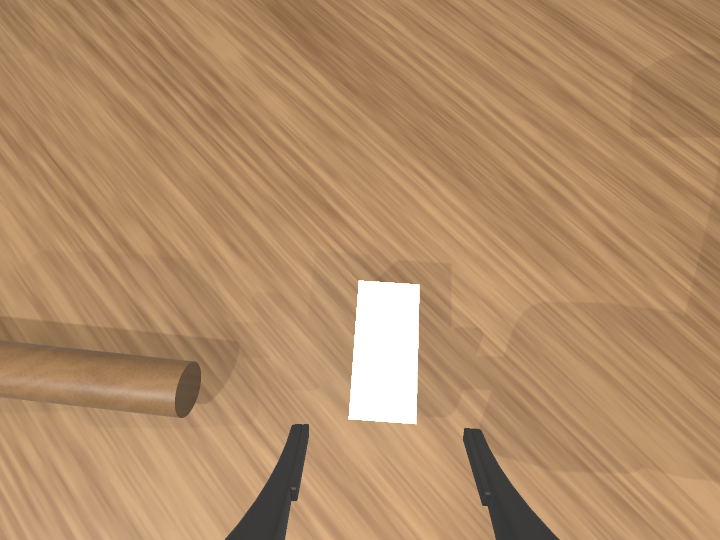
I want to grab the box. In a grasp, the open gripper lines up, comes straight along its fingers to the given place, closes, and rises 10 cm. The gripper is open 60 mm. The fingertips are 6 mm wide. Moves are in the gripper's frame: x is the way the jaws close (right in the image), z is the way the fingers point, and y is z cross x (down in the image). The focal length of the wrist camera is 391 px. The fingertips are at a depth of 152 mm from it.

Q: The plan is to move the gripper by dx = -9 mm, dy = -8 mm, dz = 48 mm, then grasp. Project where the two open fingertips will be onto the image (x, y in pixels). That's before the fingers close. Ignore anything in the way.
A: [304, 344] and [425, 347]

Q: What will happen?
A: It's held firmly, and lifts cleanly.
